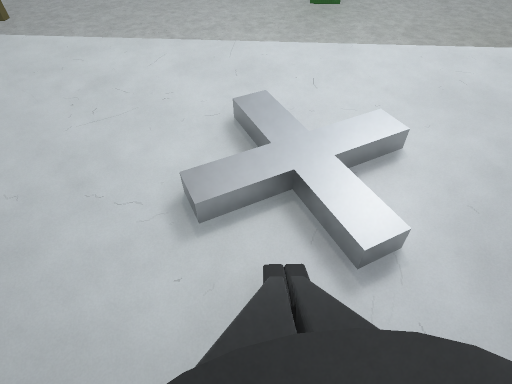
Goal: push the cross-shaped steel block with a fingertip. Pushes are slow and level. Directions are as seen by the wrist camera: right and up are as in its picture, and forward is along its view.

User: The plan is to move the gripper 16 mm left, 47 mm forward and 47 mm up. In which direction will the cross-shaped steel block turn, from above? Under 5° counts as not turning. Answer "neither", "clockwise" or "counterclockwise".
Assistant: clockwise

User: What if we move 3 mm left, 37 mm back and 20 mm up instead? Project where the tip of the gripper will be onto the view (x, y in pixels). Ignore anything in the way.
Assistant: [285, 240]

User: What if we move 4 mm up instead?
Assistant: [283, 266]
